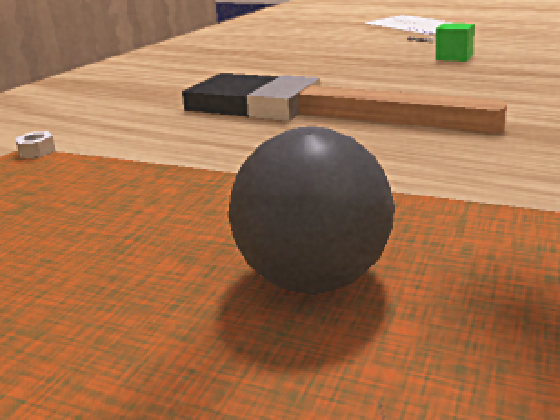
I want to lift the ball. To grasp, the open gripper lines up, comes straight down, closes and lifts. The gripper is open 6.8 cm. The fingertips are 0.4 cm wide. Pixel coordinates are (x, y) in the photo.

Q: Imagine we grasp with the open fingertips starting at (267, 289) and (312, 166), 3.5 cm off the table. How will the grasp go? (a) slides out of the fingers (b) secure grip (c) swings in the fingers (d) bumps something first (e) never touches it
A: d
